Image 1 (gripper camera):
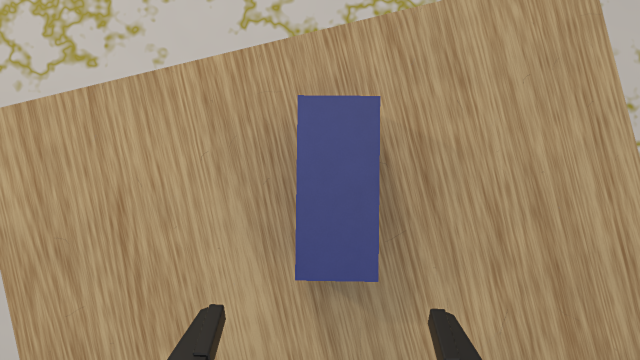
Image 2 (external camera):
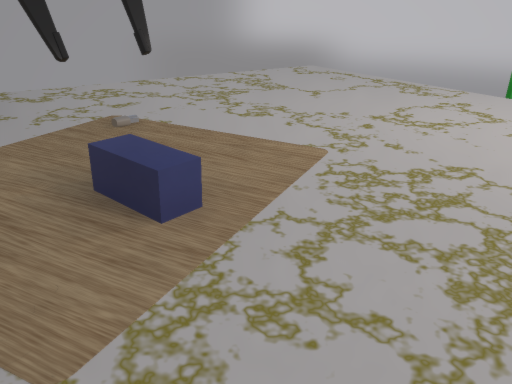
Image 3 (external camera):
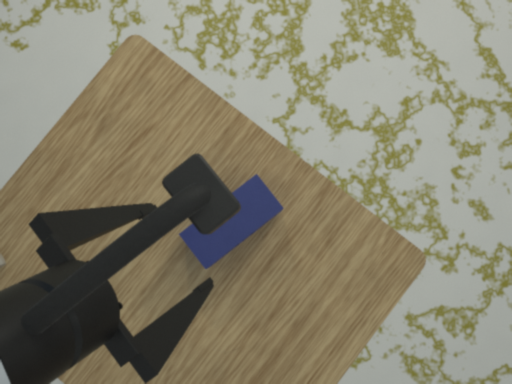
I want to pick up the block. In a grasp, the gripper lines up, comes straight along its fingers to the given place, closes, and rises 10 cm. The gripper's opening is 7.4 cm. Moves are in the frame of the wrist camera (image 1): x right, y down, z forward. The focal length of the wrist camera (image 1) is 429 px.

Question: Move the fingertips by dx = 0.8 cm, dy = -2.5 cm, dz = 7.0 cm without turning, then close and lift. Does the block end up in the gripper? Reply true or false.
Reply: false

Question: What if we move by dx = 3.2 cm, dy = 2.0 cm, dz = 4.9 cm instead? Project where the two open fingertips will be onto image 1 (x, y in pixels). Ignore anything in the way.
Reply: (315, 321) and (470, 324)

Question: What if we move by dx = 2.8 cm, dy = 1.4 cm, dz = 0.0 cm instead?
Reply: (303, 350) and (506, 354)

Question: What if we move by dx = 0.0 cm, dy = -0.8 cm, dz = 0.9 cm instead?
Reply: (230, 284) and (422, 288)

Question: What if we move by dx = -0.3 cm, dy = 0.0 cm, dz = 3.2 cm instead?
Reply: (234, 289) and (403, 292)

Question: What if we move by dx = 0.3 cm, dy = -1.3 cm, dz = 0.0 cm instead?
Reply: (233, 275) and (436, 279)

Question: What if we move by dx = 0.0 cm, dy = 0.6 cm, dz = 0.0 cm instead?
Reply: (225, 327) and (428, 331)

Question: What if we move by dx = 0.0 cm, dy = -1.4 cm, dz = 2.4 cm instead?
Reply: (238, 260) and (413, 264)

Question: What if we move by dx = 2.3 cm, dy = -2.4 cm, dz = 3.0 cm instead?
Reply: (292, 234) and (463, 237)
